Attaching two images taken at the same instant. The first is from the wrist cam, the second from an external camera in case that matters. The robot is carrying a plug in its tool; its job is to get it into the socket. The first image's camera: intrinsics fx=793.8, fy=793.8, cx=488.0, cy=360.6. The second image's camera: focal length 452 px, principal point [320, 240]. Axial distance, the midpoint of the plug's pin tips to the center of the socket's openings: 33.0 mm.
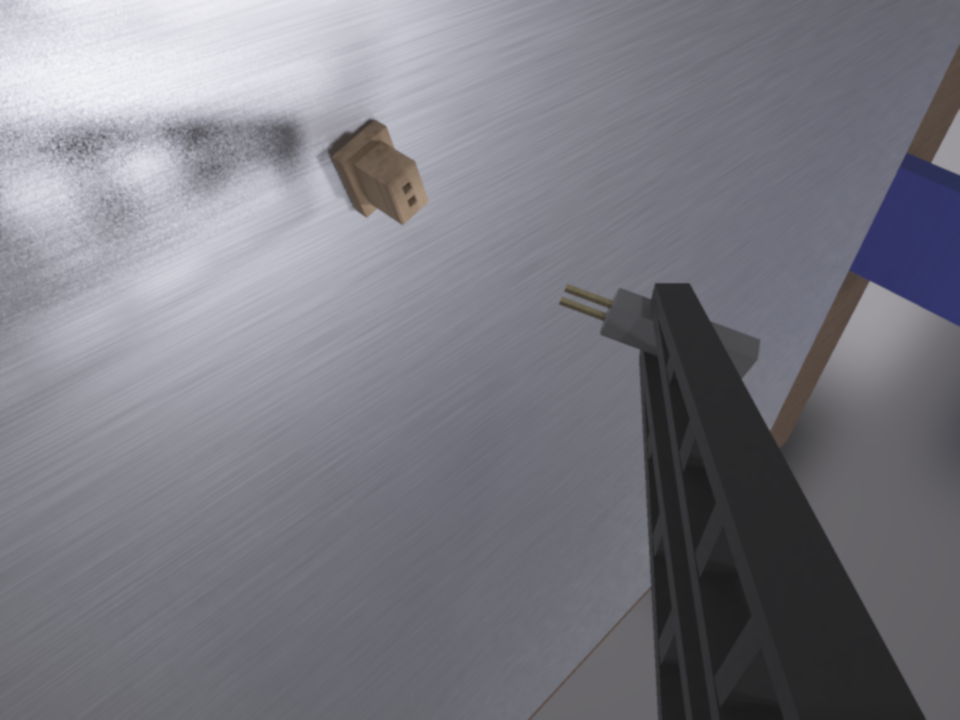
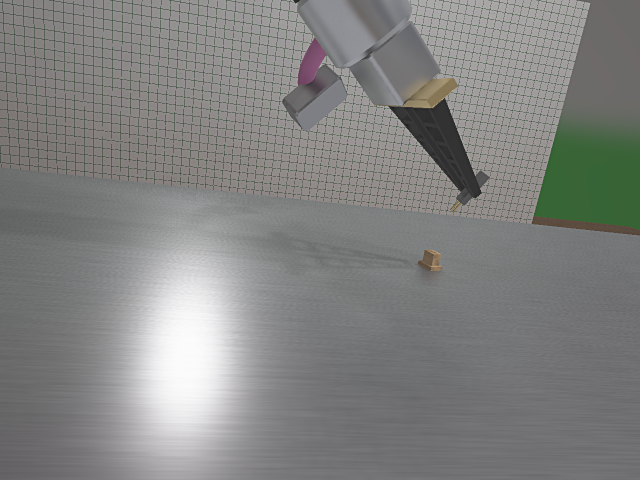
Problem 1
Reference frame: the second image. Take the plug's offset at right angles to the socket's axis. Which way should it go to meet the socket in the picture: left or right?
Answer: Left

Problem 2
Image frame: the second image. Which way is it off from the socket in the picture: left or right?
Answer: Right

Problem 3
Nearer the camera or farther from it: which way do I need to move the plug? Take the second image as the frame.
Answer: Farther from it.

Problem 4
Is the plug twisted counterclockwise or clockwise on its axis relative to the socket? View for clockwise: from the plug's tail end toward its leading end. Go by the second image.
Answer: Clockwise

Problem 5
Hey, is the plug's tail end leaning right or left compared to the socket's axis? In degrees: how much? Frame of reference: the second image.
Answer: Right, 29°

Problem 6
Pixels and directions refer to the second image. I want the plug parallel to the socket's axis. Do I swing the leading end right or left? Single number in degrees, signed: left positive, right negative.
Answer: -29
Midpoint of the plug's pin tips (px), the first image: [562, 294]
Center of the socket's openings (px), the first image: [410, 194]
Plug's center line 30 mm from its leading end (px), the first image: [728, 355]
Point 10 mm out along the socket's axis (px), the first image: [448, 219]
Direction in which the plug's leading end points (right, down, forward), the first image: [-0.94, -0.35, 0.03]
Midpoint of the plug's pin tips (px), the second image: [451, 210]
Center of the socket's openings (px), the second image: [433, 251]
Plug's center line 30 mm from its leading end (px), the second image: [481, 178]
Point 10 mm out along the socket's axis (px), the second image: [435, 238]
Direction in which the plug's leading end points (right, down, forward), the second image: [-0.59, 0.74, 0.31]
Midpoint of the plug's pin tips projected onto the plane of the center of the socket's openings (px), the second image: [442, 254]
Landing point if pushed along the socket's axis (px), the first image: [430, 209]
